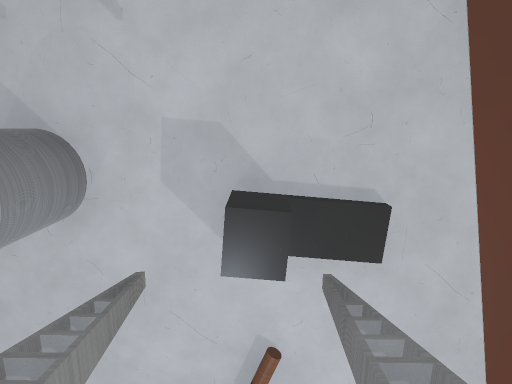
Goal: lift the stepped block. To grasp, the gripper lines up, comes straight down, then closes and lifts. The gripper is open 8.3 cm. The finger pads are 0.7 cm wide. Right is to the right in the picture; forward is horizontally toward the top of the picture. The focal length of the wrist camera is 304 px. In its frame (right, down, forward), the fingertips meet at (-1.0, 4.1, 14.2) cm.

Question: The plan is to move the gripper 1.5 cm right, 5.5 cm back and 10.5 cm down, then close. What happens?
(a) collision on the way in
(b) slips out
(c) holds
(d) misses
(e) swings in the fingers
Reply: d

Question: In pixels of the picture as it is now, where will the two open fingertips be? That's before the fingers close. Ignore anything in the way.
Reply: (212, 278) and (310, 279)

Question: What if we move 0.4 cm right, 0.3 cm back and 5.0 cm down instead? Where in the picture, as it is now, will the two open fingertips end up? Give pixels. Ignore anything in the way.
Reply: (180, 245) and (311, 247)

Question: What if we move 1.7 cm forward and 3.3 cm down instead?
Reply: (164, 223) and (311, 225)

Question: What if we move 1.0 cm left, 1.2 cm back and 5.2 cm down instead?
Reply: (160, 257) and (289, 258)

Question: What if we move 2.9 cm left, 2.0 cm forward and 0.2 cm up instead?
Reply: (75, 241) and (260, 243)
